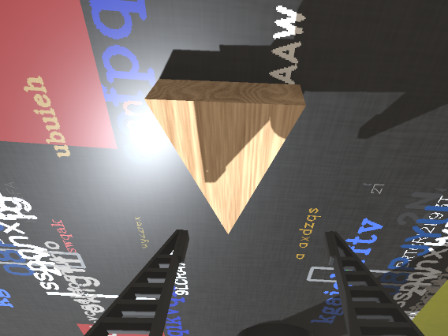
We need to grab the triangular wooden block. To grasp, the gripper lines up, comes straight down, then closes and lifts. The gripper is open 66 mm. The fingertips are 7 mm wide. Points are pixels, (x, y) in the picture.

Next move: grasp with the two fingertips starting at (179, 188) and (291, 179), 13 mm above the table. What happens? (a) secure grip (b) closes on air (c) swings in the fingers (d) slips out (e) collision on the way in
a
